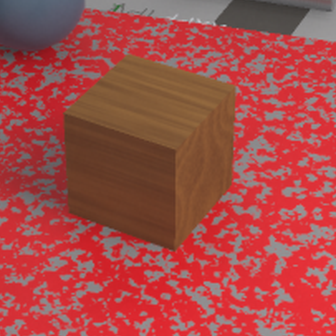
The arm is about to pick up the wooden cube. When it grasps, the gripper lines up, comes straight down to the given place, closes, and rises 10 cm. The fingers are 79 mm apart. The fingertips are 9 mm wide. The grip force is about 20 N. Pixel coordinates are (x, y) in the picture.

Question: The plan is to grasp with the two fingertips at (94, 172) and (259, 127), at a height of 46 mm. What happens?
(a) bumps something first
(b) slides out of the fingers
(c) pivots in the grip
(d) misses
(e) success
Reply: b
